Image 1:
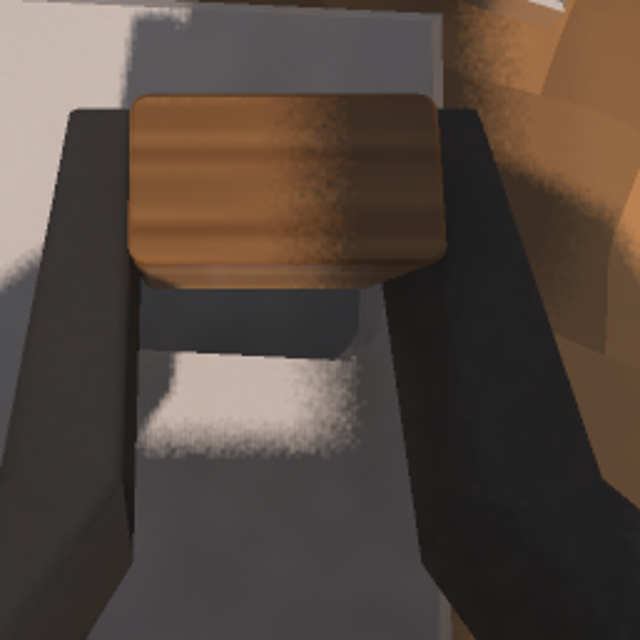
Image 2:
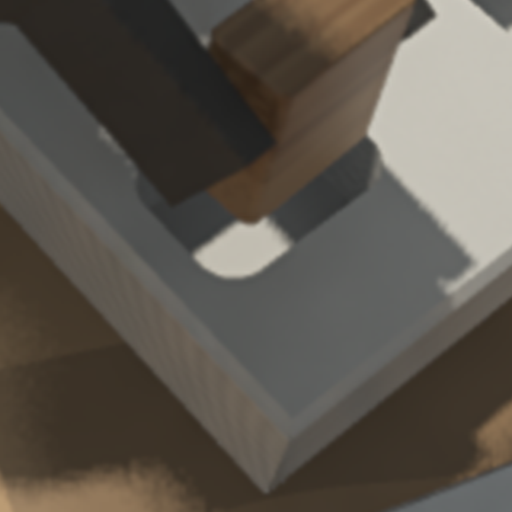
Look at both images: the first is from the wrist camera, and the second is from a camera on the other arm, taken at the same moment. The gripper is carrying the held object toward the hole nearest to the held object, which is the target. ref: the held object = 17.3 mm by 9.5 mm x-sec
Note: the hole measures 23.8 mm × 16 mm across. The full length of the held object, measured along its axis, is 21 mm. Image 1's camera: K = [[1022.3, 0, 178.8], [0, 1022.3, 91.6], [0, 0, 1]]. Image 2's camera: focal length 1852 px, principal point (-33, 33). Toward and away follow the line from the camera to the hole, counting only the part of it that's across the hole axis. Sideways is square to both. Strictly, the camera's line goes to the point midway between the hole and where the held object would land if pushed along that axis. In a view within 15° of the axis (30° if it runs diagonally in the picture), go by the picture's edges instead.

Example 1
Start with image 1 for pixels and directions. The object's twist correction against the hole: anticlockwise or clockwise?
The twist correction is clockwise.
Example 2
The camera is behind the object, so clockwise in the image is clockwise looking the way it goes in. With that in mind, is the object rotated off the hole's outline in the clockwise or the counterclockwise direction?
It's rotated off in the counterclockwise direction.
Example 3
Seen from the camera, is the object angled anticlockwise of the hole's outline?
Yes
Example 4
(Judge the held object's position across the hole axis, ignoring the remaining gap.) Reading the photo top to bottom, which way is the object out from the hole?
Toward the top
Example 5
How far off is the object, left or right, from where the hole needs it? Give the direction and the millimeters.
1.1 mm right
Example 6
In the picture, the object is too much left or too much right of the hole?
Too much right
